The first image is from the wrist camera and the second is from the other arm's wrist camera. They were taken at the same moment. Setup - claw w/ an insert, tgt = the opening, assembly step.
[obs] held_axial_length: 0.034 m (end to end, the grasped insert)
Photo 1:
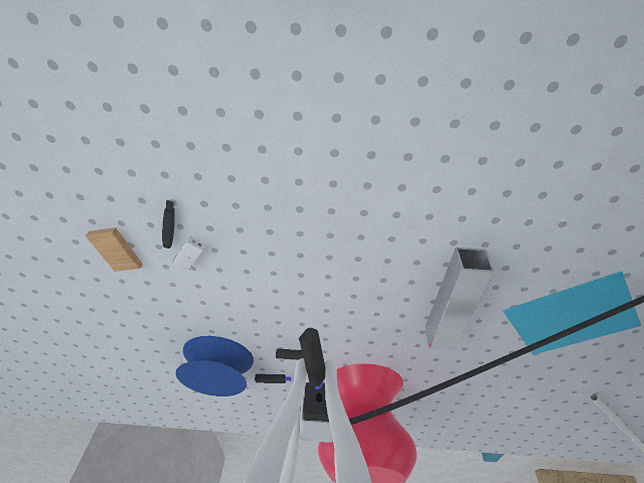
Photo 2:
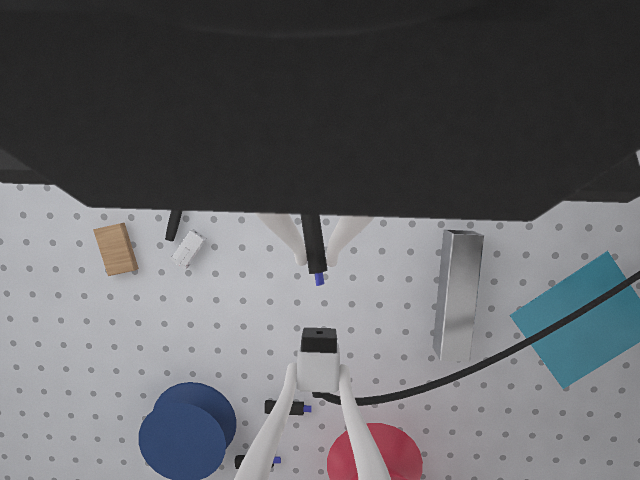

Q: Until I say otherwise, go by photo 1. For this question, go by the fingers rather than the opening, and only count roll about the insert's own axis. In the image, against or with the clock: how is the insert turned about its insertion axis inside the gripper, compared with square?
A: with the clock

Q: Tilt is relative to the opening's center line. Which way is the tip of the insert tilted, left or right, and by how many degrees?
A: Right, 10 degrees

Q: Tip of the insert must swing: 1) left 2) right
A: 1

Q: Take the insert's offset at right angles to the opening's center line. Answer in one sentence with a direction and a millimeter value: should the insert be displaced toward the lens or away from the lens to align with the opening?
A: It should be displaced 10 mm away from the lens.

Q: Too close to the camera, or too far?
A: Too close.

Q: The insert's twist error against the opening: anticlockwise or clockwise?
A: The twist error is clockwise.

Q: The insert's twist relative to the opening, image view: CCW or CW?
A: CW

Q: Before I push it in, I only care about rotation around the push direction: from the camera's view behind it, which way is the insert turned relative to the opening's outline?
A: Clockwise
